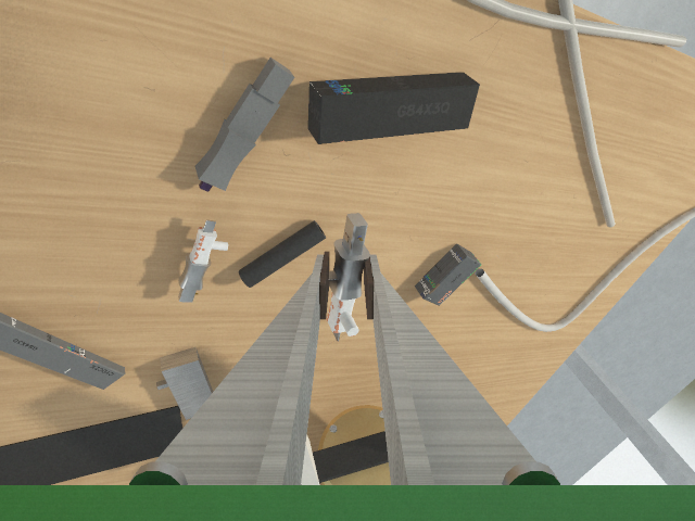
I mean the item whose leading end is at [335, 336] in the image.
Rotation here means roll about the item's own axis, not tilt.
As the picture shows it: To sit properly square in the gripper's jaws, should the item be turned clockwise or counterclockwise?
clockwise
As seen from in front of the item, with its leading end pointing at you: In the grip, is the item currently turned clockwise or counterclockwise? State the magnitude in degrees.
clockwise, 21 degrees
